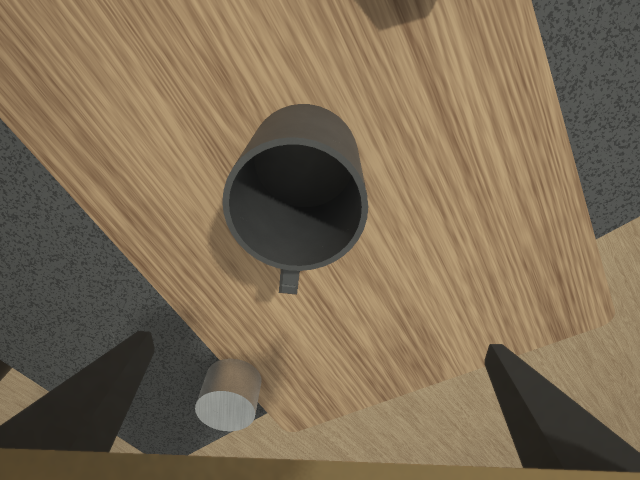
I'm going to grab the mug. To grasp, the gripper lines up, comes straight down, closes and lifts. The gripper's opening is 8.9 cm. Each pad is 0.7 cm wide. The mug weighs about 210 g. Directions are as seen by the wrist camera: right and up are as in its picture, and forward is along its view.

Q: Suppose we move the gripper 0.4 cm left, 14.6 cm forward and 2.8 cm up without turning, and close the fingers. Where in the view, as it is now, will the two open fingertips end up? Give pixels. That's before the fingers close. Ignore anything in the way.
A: (242, 238) and (384, 243)

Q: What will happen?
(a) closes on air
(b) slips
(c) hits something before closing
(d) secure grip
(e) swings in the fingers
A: d

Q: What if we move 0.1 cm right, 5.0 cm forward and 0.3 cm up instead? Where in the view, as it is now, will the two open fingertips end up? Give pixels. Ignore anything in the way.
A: (207, 300) and (436, 308)

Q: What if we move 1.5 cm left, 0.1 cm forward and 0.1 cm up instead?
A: (98, 336) and (427, 348)

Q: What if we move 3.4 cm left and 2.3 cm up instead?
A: (26, 254) and (359, 265)

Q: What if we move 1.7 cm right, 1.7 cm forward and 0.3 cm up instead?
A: (231, 316) and (519, 326)
